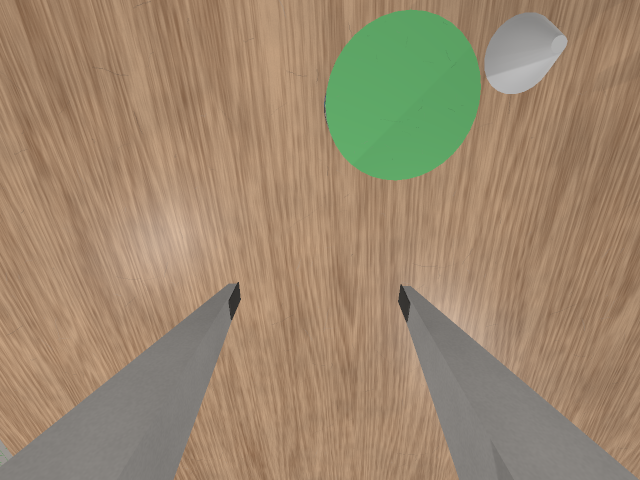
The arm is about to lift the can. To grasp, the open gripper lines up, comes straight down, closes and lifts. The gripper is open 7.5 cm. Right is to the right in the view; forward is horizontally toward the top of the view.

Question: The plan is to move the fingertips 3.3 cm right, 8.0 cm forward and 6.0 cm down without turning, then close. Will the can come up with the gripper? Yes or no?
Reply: Yes

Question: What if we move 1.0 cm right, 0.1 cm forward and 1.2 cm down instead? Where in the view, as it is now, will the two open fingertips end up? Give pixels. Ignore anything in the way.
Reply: [265, 275] and [413, 277]

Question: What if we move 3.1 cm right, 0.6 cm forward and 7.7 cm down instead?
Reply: [311, 223] and [418, 224]

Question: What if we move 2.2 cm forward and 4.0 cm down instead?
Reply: [253, 218] and [386, 220]

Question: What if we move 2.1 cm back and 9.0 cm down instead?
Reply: [272, 248] and [368, 250]

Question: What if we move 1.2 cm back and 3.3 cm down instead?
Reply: [256, 276] and [383, 278]

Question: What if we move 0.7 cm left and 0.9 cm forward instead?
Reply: [222, 274] and [385, 276]

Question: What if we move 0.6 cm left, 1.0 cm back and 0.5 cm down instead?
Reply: [232, 302] and [382, 304]

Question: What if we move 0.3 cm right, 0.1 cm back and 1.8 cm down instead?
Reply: [255, 273] and [397, 275]
